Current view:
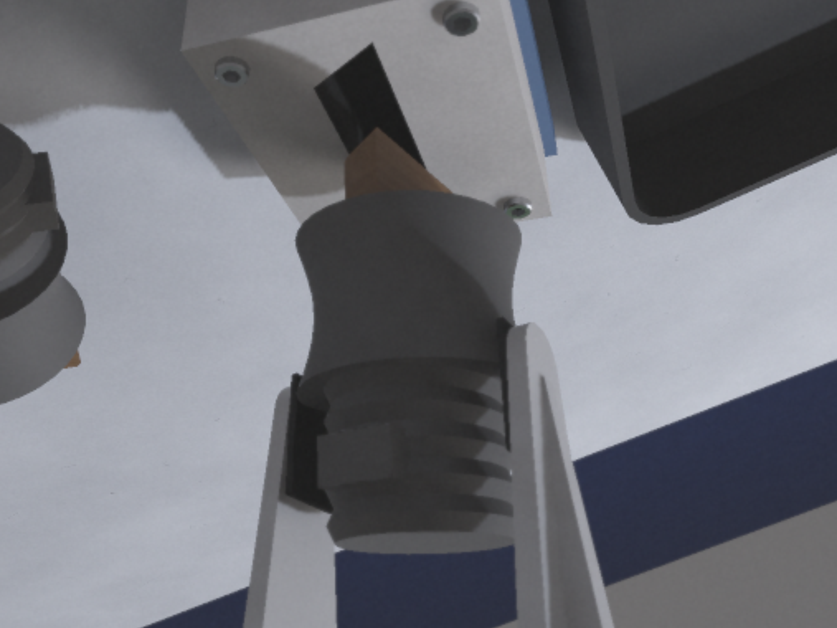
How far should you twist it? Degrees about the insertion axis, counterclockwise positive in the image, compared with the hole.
-14
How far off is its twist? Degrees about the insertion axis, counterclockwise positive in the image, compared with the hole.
+14
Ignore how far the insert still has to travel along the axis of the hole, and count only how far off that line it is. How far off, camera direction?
4 mm too far from the camera.
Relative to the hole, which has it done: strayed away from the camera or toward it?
away
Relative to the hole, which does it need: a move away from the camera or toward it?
toward
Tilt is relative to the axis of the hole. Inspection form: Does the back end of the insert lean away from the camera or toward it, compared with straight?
The back end leans 7° away from the camera.
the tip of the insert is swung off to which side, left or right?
left
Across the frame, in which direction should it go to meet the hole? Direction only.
left
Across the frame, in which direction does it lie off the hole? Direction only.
right
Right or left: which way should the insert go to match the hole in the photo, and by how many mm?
Left, 5 mm
